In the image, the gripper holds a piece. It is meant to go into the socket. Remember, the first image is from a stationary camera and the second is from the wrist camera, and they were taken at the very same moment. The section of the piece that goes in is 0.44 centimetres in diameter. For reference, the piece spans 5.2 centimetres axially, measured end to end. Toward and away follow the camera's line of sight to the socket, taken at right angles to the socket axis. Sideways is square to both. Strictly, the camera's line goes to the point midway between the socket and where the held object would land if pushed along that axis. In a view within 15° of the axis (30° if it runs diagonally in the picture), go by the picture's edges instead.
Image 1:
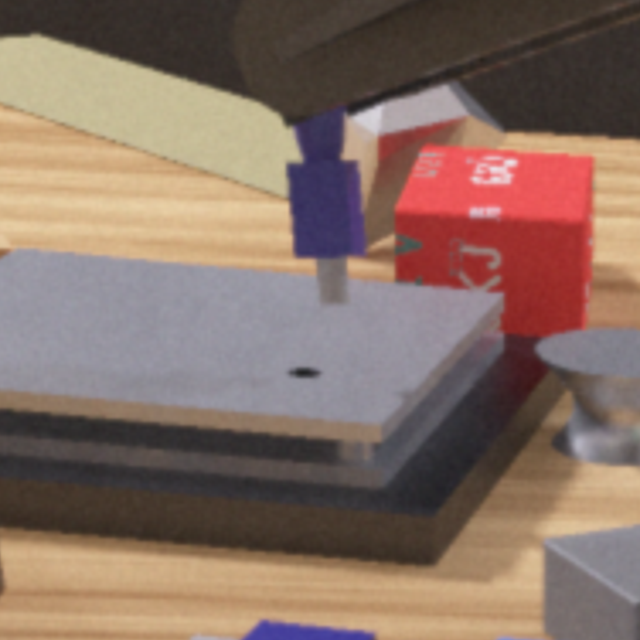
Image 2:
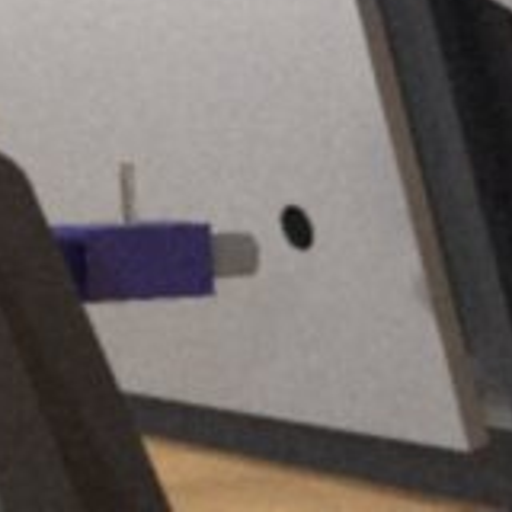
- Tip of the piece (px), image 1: (334, 304)
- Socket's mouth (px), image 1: (304, 372)
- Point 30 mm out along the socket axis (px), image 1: (299, 171)
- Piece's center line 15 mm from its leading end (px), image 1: (325, 200)
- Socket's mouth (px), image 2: (297, 227)
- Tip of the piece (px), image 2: (248, 253)
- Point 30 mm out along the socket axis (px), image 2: (72, 303)
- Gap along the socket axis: 11 mm
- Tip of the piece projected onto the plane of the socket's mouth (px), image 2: (326, 227)
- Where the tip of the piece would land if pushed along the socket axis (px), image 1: (336, 375)
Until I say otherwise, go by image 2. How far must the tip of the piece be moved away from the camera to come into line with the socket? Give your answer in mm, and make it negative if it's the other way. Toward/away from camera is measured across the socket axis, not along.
5
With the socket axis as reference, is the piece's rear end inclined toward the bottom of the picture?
No
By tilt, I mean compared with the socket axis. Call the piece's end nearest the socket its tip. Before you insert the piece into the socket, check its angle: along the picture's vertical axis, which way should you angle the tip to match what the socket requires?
Up
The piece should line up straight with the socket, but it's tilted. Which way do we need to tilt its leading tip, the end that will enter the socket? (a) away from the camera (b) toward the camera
a
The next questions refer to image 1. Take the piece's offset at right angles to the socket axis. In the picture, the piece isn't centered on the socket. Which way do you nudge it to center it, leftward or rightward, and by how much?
Leftward, 4 mm
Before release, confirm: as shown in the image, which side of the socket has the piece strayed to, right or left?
Right
